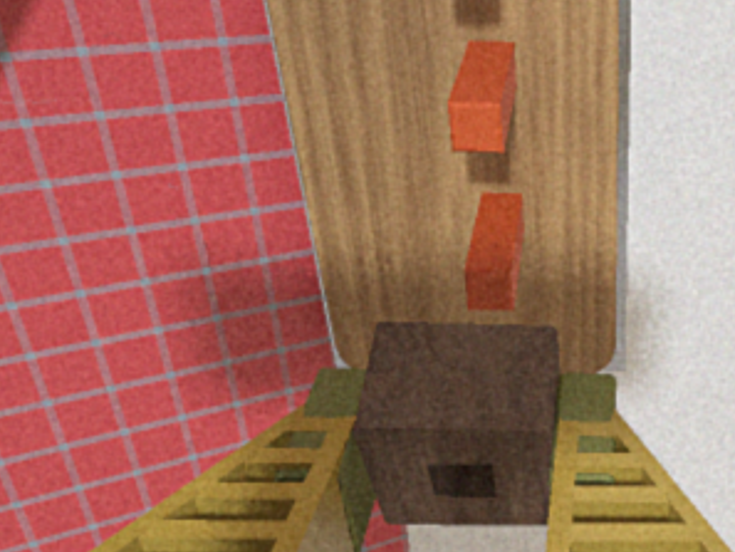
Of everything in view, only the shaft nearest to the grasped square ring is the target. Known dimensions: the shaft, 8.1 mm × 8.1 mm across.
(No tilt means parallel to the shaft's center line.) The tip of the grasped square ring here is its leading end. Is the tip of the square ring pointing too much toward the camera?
Yes
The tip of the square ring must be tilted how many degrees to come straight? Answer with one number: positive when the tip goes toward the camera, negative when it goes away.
-17°
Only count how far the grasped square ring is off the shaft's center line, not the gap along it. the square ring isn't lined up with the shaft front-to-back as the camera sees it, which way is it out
back, away from the camera
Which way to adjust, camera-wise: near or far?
Near.
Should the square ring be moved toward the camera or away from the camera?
toward the camera
